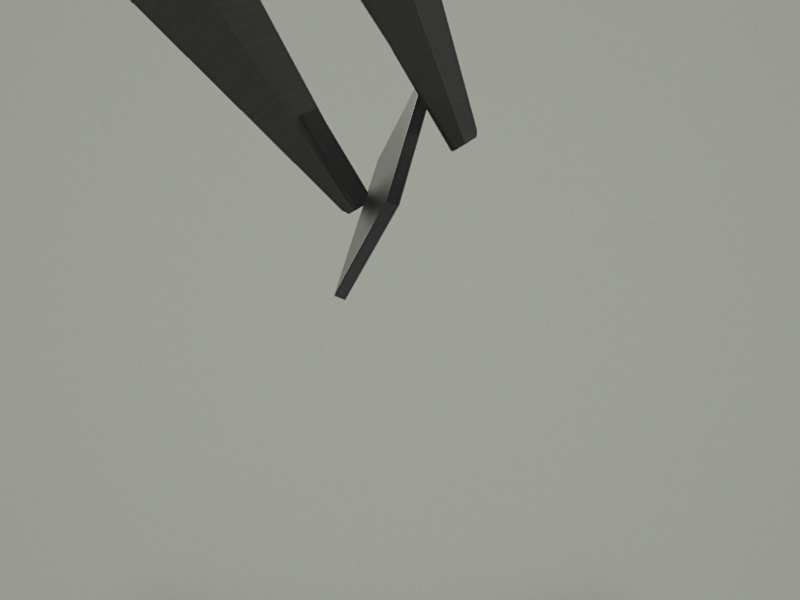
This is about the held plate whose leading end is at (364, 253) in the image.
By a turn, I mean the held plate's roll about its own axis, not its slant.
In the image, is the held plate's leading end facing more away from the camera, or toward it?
Toward
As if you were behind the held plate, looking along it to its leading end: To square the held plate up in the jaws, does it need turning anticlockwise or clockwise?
Anticlockwise
